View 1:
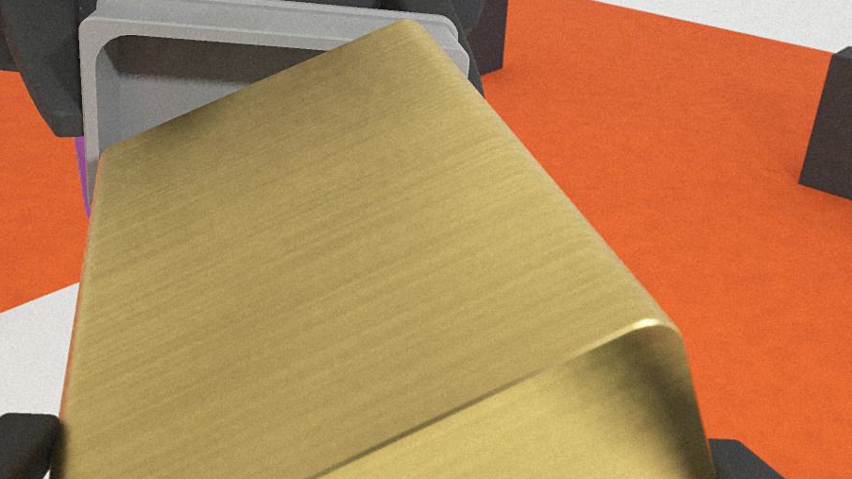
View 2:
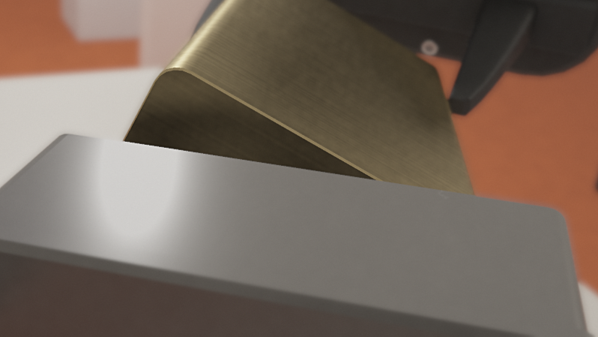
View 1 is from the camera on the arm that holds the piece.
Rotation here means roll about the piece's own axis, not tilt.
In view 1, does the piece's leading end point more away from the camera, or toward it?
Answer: away

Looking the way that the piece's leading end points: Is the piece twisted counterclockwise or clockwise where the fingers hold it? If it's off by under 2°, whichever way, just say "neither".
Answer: counterclockwise

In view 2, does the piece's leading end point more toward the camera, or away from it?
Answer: toward

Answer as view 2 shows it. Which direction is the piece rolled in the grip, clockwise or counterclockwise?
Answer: clockwise

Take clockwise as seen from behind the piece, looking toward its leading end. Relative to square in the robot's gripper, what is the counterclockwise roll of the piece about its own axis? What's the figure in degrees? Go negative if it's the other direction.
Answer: 24

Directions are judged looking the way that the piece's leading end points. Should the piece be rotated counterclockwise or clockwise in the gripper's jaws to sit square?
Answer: clockwise
